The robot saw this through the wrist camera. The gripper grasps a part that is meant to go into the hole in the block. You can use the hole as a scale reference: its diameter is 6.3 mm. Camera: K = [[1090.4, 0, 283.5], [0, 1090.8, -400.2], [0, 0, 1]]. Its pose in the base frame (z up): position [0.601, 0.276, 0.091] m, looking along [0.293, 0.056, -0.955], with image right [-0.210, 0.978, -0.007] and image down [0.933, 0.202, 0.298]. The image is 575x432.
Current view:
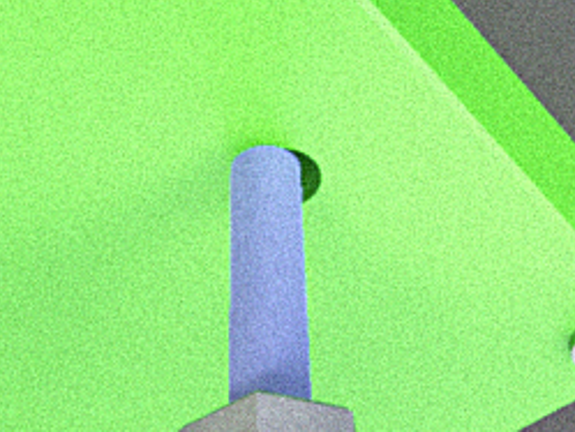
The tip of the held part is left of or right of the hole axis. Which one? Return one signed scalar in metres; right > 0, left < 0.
-0.0018

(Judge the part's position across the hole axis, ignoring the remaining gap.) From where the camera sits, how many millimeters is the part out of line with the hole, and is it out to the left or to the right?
1.8 mm, to the left

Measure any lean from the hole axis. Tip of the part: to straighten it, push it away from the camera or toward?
Away

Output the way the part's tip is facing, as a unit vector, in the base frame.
[-0.15, -0.08, -0.99]

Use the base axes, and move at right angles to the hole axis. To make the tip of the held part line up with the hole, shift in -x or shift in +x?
+x

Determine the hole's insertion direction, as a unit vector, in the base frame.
[0.00, 0.00, -1.00]

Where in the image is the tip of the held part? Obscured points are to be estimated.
(265, 166)

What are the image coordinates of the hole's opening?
(285, 177)

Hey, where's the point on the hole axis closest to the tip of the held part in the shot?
(285, 183)

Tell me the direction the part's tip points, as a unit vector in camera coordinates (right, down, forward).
[-0.04, -0.45, 0.89]

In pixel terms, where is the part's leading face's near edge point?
(265, 143)

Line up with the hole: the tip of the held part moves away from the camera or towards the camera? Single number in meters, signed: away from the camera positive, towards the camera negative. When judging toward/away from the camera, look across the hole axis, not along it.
0.0018

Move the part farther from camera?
Yes

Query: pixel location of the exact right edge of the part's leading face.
(299, 165)

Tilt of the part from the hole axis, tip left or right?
left

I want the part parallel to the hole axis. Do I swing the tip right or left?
right

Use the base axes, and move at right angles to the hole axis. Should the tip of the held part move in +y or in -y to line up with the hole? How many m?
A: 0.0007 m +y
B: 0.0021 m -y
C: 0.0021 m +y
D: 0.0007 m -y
C

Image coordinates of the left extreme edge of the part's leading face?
(230, 167)

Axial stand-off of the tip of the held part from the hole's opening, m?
0.0006 m
